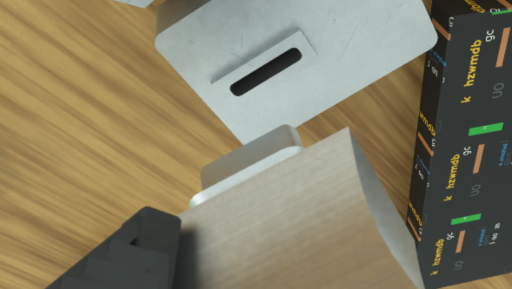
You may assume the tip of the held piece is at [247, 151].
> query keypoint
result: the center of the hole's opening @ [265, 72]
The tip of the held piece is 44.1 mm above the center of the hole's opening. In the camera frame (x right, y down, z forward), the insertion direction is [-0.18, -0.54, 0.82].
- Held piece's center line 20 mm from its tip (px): [265, 219]
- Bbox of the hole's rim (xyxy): [230, 47, 300, 96]
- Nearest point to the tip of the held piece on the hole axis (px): [294, 165]
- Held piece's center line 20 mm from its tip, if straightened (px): [260, 215]
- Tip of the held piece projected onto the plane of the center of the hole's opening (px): [229, 58]
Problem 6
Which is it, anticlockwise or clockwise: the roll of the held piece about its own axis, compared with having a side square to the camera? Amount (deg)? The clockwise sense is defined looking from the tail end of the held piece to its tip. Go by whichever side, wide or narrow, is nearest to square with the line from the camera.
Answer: 18° anticlockwise
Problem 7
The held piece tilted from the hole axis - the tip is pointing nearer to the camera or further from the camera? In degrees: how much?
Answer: 5° nearer
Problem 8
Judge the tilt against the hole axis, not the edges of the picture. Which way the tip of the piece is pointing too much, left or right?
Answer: It points too much to the left.
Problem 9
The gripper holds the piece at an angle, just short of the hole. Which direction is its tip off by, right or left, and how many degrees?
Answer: Left, 2 degrees
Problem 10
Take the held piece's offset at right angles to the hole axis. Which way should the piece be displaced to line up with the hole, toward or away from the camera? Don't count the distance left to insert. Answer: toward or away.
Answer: away
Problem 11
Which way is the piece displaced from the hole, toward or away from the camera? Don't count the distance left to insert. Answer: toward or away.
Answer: toward
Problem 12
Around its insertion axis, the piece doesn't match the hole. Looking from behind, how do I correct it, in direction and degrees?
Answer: Counter-clockwise by 4°
